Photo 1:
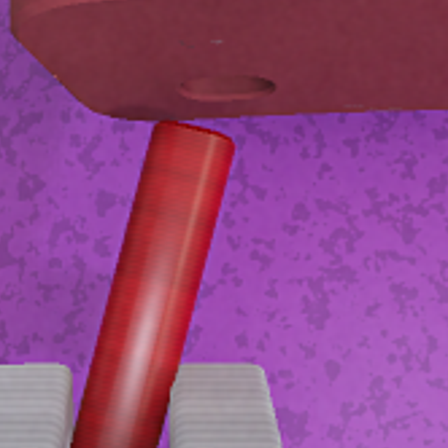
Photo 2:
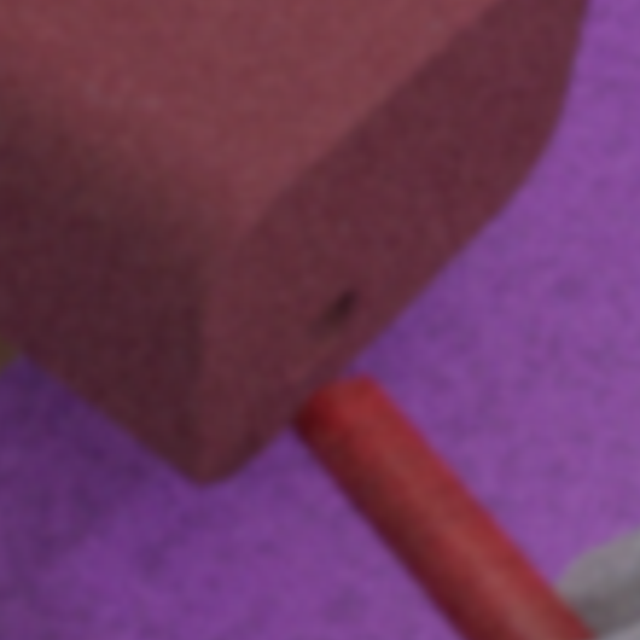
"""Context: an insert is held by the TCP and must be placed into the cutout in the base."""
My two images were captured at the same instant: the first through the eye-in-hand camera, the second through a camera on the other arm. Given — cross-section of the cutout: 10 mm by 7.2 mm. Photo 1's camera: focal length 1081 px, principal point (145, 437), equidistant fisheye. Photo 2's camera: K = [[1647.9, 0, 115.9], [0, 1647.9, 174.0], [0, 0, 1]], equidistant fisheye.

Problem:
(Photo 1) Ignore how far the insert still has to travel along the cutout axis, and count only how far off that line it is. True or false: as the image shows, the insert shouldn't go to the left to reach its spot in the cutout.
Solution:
True
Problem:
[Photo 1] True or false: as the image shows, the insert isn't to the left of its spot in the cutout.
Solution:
False
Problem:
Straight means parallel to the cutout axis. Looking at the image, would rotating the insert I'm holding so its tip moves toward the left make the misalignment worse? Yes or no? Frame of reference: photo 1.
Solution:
No
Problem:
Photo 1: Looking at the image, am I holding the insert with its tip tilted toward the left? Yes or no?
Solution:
No
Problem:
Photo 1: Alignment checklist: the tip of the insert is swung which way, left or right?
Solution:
right
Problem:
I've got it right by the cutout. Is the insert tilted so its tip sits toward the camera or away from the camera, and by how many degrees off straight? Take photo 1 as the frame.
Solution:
Tip toward the camera, 4.0°
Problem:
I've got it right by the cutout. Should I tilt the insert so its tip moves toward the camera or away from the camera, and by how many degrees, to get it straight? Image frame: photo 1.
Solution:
Tip away from the camera, 4.0°
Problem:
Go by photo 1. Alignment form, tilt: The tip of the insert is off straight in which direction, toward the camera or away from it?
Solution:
The tip is off straight by 4.0° toward the camera.
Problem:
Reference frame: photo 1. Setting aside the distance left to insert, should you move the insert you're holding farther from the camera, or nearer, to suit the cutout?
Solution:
Nearer
